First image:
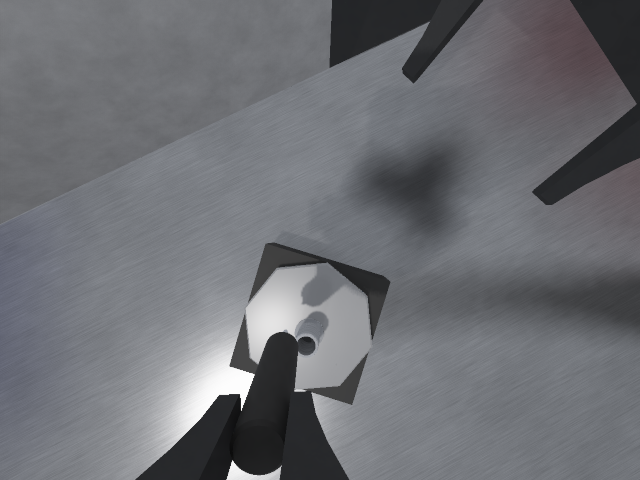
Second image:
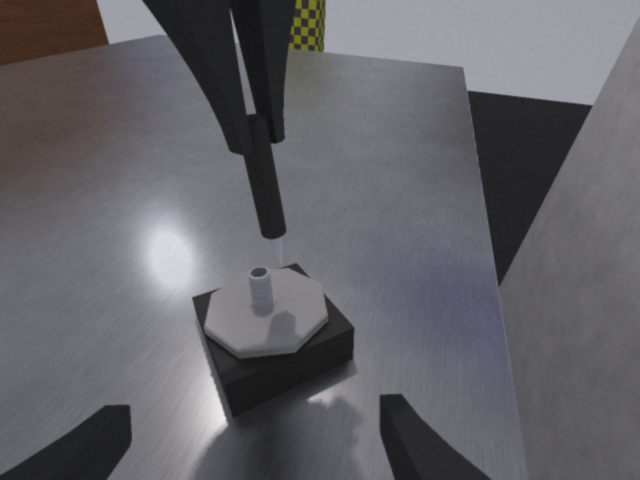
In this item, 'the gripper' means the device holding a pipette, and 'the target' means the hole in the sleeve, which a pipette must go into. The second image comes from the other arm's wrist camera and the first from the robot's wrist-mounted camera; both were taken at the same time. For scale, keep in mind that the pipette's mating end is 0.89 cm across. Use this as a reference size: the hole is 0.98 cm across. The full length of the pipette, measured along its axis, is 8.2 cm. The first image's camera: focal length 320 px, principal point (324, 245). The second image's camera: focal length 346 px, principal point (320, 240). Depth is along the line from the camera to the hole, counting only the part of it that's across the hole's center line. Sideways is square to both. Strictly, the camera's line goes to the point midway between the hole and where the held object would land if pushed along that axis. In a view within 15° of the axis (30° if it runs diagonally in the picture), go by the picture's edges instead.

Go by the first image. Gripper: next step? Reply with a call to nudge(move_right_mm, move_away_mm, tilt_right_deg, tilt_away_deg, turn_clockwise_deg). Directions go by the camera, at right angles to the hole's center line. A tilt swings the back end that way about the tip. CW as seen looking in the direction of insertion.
nudge(12.0, 5.3, -5, -1, 0)
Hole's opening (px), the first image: (306, 345)
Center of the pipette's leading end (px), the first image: (285, 331)
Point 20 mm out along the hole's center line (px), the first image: (302, 361)
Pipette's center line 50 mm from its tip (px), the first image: (274, 381)
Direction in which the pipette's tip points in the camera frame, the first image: [-0.04, -0.07, 1.00]
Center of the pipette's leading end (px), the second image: (280, 263)
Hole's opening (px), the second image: (258, 272)
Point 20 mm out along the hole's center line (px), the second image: (254, 243)
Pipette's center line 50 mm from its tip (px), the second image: (263, 182)
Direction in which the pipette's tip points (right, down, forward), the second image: [0.11, 0.84, 0.53]
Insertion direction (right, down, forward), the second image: [0.02, 0.86, 0.51]
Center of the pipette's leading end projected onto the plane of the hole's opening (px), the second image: (281, 271)
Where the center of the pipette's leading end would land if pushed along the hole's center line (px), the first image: (287, 327)

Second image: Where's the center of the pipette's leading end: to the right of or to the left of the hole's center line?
Right
